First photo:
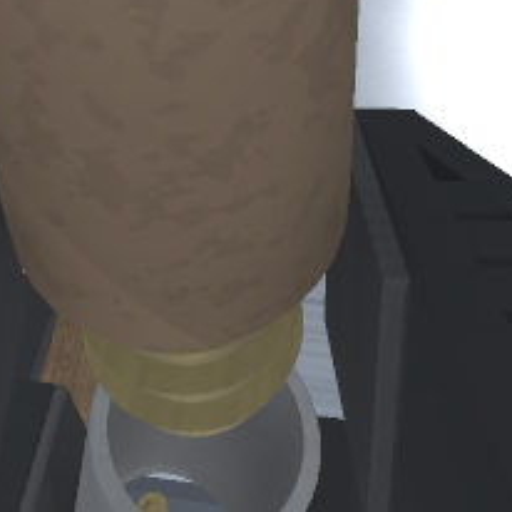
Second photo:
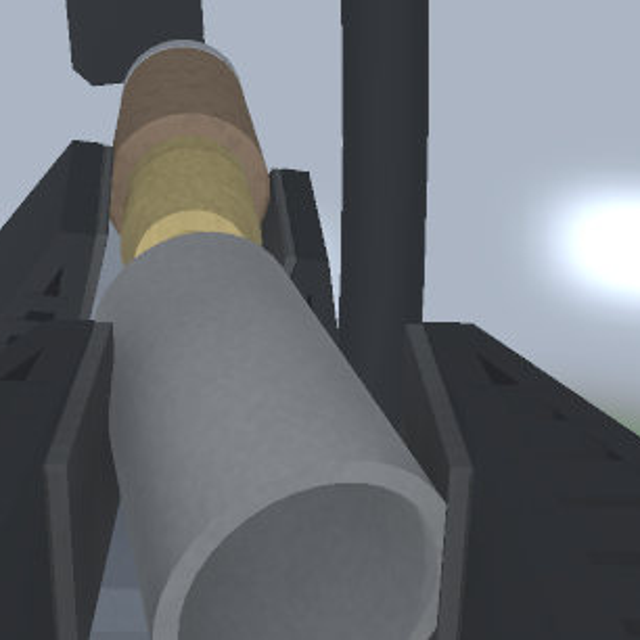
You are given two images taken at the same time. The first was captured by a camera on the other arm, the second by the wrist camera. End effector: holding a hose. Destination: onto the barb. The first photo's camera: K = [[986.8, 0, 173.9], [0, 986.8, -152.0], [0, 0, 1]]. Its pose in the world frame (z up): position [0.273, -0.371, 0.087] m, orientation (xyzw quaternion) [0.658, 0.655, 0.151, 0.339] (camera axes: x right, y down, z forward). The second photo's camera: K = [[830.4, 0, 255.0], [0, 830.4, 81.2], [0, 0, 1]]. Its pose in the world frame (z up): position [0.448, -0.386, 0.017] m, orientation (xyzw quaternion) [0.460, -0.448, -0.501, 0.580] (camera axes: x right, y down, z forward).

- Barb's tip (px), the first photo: x=196, y=348
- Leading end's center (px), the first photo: x=206, y=426
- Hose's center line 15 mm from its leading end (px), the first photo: x=184, y=494
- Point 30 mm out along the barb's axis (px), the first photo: x=214, y=507
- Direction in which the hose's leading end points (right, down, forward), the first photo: [0.12, -0.80, -0.59]
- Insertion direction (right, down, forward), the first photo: [-0.07, -0.82, -0.57]
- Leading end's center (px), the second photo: x=195, y=325
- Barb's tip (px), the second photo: x=192, y=263
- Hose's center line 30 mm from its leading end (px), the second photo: x=295, y=558
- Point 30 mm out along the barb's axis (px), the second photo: x=203, y=434
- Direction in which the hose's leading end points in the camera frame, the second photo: [-0.29, -0.26, 0.92]
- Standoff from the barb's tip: 0.0135 m
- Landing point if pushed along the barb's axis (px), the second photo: x=192, y=263
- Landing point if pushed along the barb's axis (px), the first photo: x=197, y=347
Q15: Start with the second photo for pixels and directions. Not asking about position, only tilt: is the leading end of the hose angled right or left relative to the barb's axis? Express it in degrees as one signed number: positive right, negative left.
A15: -11
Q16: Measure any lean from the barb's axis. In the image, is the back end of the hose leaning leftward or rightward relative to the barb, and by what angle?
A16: Rightward, 11°
